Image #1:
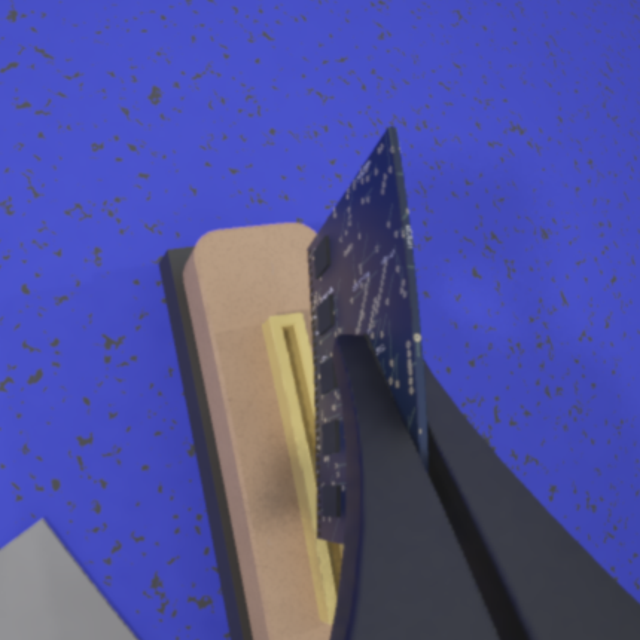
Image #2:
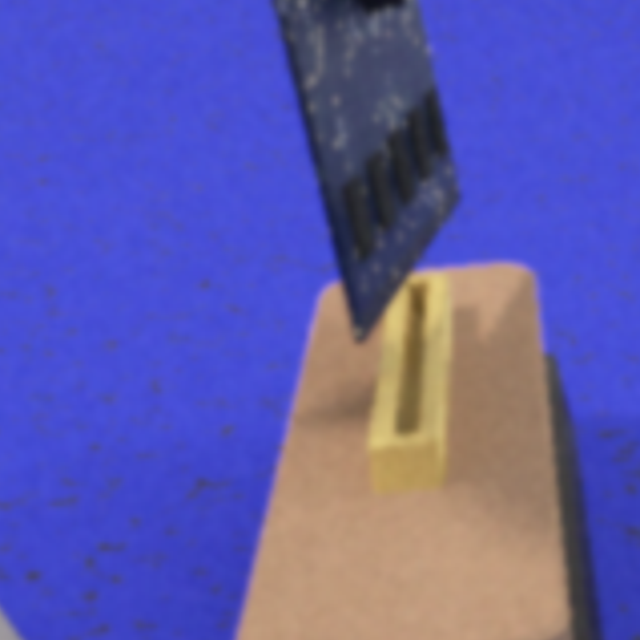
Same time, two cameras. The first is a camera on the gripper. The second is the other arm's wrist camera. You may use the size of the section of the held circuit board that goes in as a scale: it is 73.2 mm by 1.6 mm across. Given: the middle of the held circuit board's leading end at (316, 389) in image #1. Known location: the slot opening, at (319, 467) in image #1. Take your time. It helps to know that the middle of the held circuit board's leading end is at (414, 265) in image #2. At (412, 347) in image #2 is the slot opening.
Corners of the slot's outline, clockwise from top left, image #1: (282, 326), (294, 324), (351, 607), (339, 610)
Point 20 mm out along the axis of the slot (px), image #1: (350, 461)
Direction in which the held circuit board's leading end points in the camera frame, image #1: [-0.03, 0.18, 0.98]
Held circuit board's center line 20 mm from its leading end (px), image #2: (386, 140)
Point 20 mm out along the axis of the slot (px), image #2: (397, 216)
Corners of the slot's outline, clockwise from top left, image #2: (408, 280), (428, 278), (416, 432), (391, 434)
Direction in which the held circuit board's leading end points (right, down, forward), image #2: [0.20, 0.90, 0.38]
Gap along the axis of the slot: 7.4 mm
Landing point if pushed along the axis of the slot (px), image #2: (419, 310)
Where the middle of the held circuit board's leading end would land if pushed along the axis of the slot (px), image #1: (306, 394)
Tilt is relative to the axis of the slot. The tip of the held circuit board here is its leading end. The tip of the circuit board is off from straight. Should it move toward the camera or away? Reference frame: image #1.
toward
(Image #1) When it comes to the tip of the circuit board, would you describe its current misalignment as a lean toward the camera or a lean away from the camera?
Away
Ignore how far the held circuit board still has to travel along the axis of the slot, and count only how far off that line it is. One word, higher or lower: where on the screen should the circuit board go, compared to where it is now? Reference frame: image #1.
lower
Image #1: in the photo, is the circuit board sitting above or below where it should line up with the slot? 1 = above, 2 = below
1
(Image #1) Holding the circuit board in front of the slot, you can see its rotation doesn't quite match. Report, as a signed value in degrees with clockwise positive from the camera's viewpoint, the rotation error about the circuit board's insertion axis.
+11 degrees
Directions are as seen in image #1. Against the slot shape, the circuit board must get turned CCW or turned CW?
CCW
